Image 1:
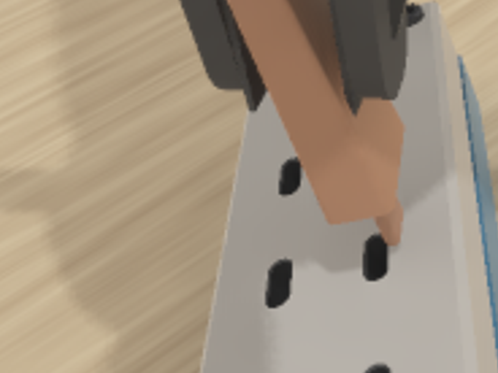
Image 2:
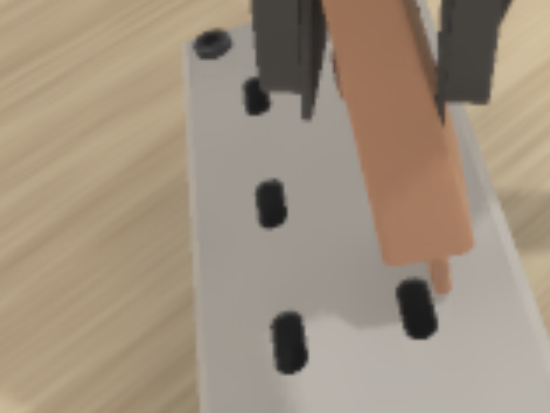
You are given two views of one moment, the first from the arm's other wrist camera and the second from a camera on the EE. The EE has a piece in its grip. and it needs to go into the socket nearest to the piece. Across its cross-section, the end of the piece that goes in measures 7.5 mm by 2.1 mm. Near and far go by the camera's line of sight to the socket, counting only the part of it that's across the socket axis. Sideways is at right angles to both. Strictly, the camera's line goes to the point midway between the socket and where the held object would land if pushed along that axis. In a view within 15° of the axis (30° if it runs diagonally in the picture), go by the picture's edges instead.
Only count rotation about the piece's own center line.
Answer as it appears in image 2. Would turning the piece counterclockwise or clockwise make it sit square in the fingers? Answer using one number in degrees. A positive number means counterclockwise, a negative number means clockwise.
-7
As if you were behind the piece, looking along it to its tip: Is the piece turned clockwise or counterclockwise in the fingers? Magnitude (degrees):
7° counterclockwise
